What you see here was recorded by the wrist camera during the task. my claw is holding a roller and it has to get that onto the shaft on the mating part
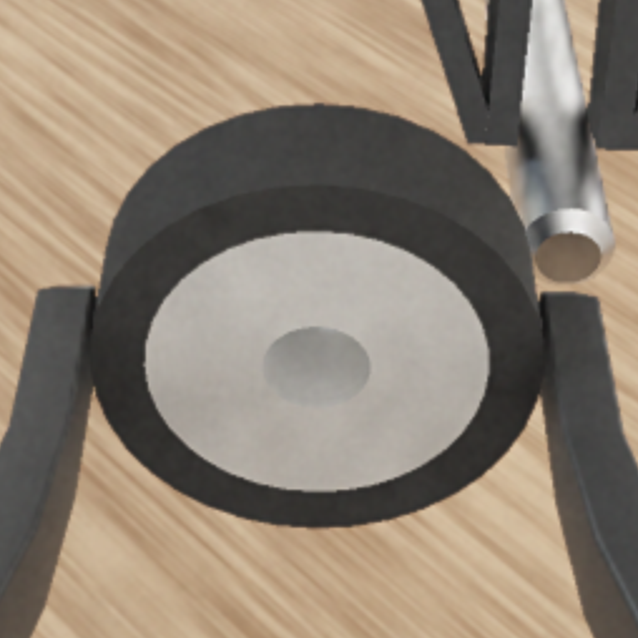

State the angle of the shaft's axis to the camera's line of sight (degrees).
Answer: 39°
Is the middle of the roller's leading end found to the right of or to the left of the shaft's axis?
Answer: Left
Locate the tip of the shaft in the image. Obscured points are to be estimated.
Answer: [568, 257]
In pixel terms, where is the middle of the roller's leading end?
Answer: [317, 275]
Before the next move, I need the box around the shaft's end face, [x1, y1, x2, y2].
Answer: [535, 231, 601, 282]
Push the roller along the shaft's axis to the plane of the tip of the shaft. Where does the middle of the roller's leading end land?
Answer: [317, 266]
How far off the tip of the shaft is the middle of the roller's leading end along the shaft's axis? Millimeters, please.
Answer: 1.1 mm
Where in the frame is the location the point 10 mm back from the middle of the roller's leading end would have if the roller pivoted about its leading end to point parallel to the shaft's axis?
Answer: [316, 350]
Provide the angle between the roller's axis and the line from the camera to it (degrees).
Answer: 39°
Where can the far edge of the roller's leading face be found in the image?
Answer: [337, 430]
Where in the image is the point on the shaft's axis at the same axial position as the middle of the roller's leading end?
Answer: [569, 265]
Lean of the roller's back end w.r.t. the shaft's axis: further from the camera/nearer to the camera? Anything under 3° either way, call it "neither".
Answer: neither
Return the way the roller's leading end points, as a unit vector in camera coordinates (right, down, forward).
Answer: [0.02, -0.53, 0.85]
